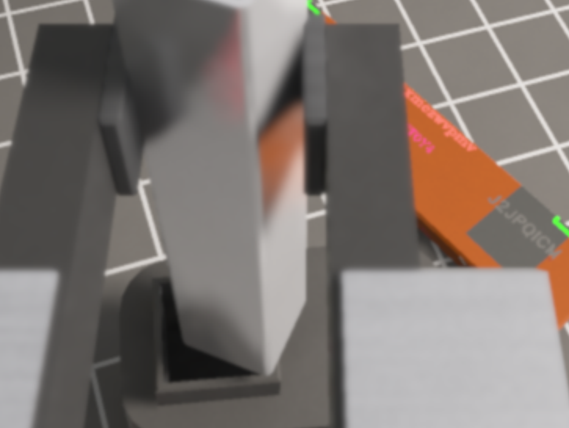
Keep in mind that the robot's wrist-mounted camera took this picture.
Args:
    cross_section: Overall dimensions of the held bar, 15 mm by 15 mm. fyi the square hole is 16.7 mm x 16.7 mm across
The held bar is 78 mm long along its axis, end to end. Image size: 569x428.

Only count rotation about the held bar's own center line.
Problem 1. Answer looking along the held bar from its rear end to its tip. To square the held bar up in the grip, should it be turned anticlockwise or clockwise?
Anticlockwise
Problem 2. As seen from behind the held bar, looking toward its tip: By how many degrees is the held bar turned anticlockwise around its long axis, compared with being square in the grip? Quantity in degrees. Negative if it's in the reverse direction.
-23
